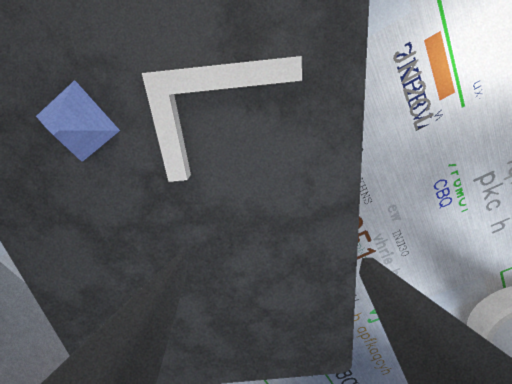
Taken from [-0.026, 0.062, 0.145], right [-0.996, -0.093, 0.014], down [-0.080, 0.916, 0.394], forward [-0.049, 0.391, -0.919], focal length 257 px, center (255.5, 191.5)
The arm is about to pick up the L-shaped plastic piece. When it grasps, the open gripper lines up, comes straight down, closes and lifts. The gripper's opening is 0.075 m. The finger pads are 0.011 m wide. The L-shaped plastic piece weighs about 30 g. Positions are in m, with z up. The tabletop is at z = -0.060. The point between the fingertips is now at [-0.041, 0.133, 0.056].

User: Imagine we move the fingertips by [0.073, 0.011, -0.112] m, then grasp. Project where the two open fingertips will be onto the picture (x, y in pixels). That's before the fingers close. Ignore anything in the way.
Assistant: [129, 181] and [219, 182]

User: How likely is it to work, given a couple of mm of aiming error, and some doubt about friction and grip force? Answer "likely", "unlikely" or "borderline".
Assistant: borderline

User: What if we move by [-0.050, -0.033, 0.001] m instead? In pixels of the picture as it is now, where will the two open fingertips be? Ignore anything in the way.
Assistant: [317, 206] and [510, 207]

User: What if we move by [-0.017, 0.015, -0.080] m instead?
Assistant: [234, 211] and [335, 212]

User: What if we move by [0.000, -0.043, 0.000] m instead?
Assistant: [184, 170] and [389, 172]

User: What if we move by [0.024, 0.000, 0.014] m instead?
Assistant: [111, 286] and [312, 286]
